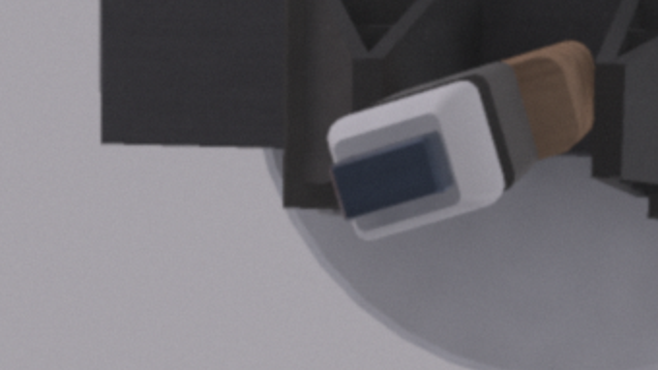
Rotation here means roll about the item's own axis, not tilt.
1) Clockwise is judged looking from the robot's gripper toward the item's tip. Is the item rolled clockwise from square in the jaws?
yes
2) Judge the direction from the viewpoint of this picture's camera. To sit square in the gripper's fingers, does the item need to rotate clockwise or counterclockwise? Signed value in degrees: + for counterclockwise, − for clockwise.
-18
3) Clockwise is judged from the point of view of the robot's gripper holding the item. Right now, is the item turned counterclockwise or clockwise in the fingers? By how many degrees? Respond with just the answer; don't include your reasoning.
clockwise, 18°
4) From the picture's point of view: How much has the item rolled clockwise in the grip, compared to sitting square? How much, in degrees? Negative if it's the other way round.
-18
